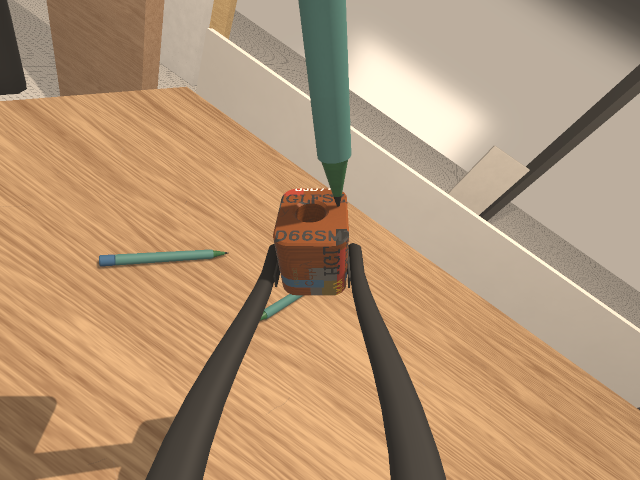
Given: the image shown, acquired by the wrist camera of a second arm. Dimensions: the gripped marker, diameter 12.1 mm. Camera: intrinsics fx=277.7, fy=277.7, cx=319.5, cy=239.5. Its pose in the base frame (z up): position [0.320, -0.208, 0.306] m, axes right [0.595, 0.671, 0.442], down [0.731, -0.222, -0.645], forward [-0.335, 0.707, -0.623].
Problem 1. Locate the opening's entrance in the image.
(310, 210)

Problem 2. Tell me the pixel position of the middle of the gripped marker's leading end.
(338, 205)

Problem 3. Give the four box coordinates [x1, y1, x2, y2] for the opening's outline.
[294, 201, 326, 220]

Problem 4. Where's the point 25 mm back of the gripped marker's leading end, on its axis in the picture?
(333, 146)

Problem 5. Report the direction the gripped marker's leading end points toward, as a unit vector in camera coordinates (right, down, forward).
[0.11, 0.74, 0.66]

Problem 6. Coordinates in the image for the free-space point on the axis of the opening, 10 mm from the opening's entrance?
(309, 189)

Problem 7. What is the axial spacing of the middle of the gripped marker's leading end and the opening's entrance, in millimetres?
0.2

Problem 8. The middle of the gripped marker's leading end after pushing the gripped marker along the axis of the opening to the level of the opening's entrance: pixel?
(338, 206)

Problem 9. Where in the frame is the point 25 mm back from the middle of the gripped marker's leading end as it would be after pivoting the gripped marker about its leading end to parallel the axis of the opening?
(339, 147)

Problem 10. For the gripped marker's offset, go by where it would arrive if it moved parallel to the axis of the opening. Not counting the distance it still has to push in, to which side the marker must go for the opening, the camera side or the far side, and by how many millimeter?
To the camera side, 2.4 mm.

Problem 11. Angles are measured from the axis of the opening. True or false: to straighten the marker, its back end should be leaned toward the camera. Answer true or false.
true

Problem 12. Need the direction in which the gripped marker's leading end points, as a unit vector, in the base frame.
[0.39, 0.37, -0.84]

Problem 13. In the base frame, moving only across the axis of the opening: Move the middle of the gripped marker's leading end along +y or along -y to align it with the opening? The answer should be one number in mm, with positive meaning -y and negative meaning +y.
9.1

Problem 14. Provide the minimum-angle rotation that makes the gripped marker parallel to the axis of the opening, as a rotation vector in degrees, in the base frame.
[-2, 4, 1]

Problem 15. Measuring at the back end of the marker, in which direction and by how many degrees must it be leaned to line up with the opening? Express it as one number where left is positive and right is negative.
-4°

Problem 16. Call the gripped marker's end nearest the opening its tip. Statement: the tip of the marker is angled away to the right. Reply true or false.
true

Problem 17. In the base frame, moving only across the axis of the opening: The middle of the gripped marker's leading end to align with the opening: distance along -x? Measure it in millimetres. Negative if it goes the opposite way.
4.7
